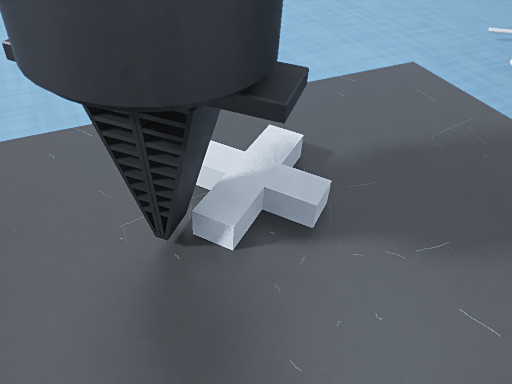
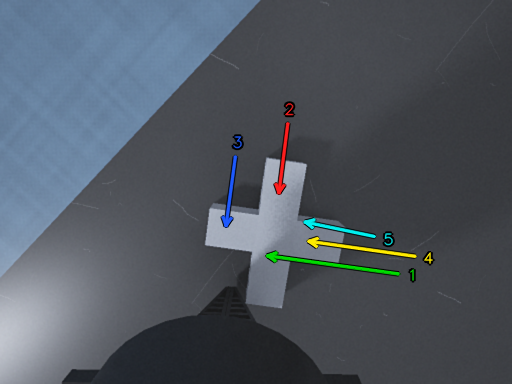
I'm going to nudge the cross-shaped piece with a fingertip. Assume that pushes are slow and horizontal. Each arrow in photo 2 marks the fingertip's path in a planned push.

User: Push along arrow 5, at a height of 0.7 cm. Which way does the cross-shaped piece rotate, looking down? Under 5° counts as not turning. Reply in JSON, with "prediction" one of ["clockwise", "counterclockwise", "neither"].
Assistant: {"prediction": "counterclockwise"}
